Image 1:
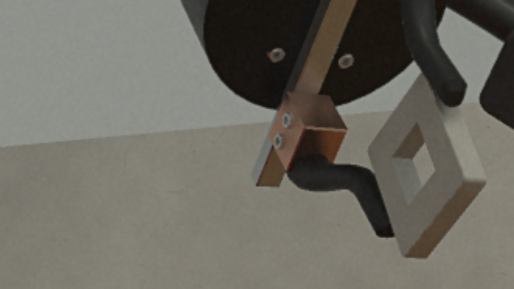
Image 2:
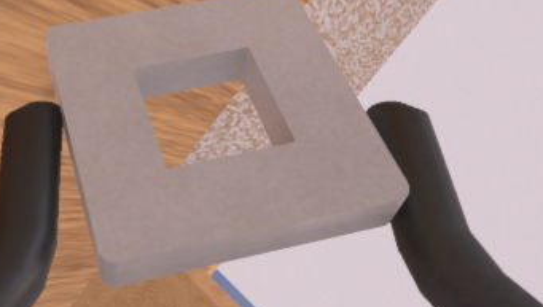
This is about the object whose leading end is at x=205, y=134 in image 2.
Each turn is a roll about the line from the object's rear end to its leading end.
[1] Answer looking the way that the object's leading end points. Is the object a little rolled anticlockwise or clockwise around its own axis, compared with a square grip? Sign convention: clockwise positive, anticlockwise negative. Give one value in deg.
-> -13

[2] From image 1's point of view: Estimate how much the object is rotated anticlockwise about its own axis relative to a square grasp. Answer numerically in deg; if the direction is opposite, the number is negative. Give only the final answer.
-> -13
